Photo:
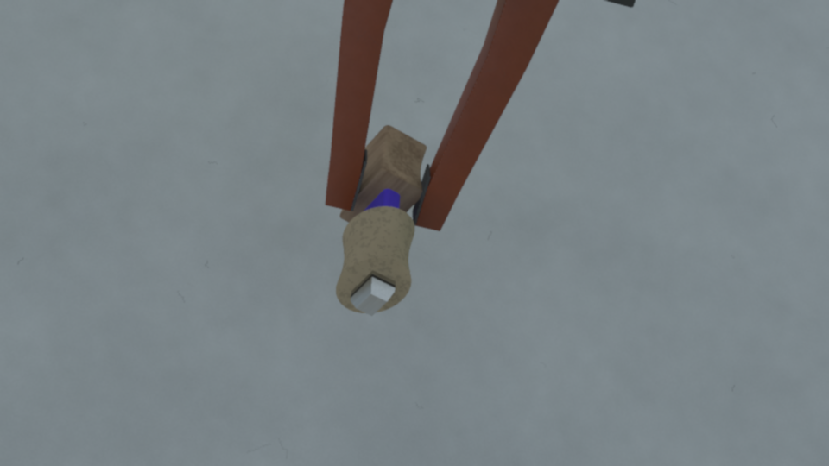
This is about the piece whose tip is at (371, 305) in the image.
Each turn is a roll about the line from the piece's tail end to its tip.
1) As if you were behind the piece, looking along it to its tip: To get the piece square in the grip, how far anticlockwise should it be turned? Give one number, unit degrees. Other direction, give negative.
-19
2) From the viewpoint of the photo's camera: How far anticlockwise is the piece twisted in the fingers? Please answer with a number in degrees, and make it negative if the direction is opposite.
-19
